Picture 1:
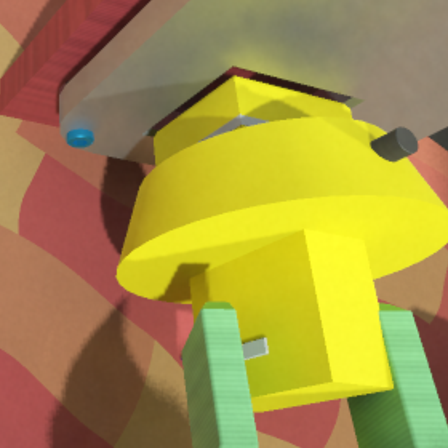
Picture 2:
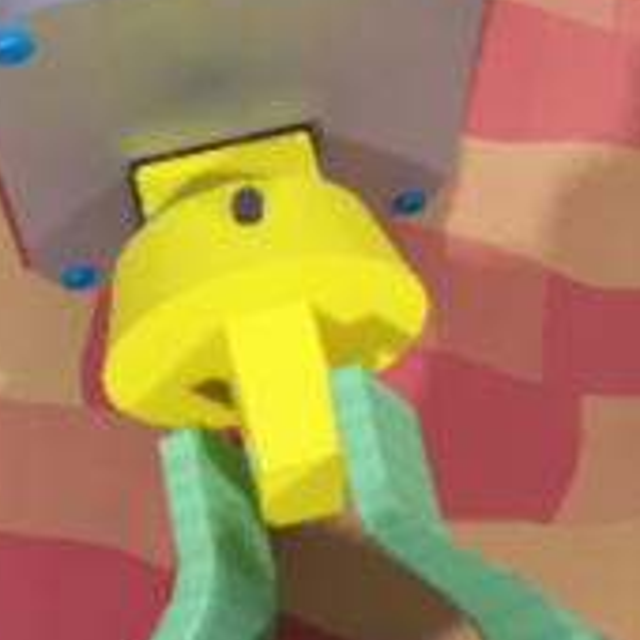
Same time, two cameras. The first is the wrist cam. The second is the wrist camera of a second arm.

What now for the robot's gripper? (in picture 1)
It's lined up and straight, so slide it straight in.
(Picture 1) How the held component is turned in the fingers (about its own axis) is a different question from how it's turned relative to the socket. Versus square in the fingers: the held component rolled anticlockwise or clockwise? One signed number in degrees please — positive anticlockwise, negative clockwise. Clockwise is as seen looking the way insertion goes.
-24.7
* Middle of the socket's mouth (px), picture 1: (248, 118)
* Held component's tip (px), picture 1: (246, 118)
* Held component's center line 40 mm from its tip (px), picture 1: (289, 383)
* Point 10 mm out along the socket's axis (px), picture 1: (257, 175)
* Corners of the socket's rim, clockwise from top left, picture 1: (149, 133), (234, 70), (355, 101), (259, 157)
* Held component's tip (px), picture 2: (224, 186)
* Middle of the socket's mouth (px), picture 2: (227, 185)
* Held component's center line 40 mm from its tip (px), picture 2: (300, 476)
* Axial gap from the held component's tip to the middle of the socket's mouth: 0.2 mm
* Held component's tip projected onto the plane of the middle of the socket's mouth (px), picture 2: (224, 185)
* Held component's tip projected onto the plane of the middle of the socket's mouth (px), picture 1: (246, 117)
